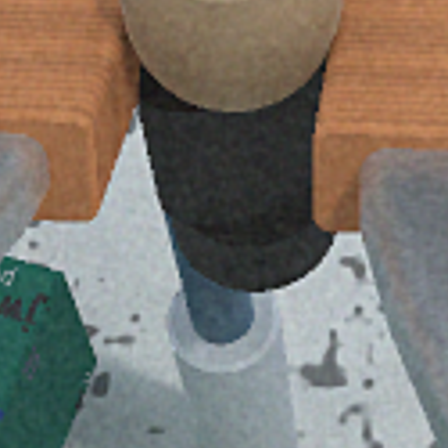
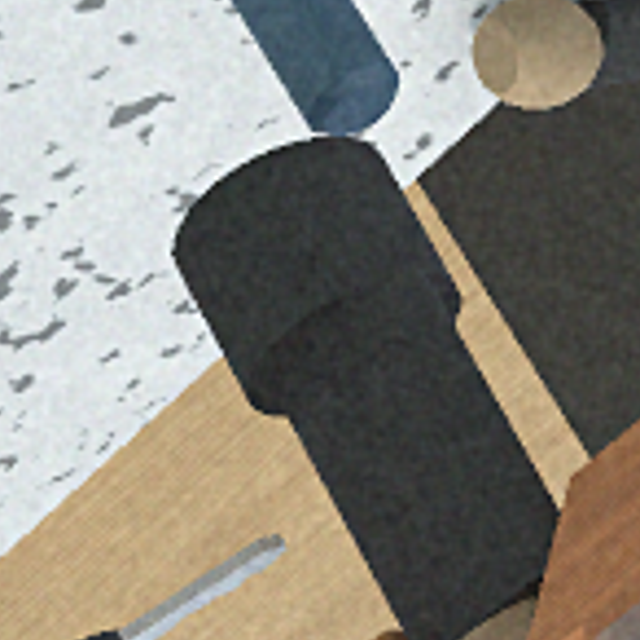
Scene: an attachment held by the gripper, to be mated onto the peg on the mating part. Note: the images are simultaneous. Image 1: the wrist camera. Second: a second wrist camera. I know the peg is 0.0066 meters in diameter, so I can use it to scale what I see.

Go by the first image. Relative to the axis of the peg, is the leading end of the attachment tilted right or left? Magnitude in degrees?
Left, 1°

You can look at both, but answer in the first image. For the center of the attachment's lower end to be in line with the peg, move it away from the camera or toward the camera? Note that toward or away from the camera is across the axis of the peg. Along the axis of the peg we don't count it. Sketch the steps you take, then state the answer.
The first image: leading end at (256, 214), peg at (194, 181)
The second image: leading end at (278, 208), peg at (359, 110)
Let g be the gap along the axis, d the offset away from the first image's camera, and s the offset to the right in the first image
s ≈ 4.7 mm
In the first image it looks -3.8 mm out along the axis: 0.45 g + 0.89 d - 0.03 s = -3.8
In the second image it looks 2.4 mm out along the axis: 0.89 g + 0.38 d + 0.27 s = 2.4
Solving: g = 3.9 mm, d = -6.1 mm
So: Away

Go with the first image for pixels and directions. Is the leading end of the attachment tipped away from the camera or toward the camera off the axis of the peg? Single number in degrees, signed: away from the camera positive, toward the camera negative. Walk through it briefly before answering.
If it were straight, the attachment would be seen about 25° from end-on
It's seen about 23° from end-on
Its tail end leans 25 - 23 = 2° toward the camera, so its leading end points away from the camera
So: +2
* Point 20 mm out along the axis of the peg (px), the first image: (171, 70)
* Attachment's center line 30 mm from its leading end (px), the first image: (238, 50)
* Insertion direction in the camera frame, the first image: [-0.02, 0.49, 0.87]
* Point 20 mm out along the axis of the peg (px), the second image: (521, 370)
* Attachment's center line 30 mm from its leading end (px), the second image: (507, 623)
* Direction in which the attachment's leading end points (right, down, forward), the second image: [-0.49, -0.84, 0.23]
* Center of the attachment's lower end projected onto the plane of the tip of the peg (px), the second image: (248, 159)
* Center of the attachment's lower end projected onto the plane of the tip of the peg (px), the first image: (259, 232)

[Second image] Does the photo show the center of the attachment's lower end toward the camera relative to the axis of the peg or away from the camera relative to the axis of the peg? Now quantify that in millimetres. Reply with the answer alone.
Toward, 2.0 mm

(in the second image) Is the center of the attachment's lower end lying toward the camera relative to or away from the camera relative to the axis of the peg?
Toward
